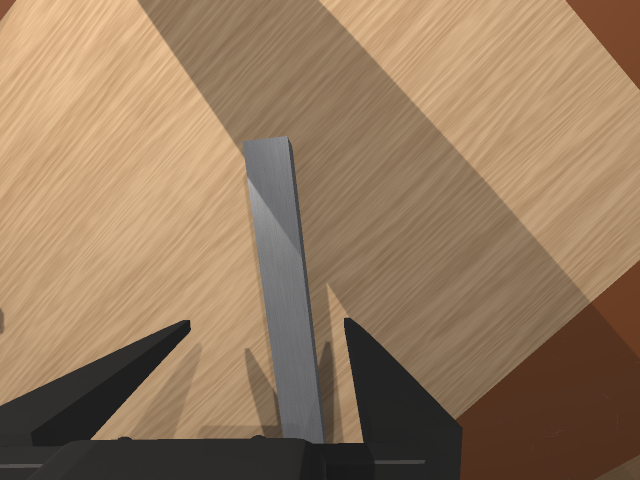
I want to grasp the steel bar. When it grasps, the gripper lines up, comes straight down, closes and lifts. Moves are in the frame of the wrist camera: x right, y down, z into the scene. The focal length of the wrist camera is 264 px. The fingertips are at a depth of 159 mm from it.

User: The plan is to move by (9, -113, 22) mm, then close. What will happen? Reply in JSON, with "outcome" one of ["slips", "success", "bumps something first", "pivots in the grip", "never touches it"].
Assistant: {"outcome": "pivots in the grip"}

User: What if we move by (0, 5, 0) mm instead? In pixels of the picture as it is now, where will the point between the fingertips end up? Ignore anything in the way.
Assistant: (267, 331)

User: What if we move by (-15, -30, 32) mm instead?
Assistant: (256, 267)

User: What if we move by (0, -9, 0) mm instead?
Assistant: (267, 308)
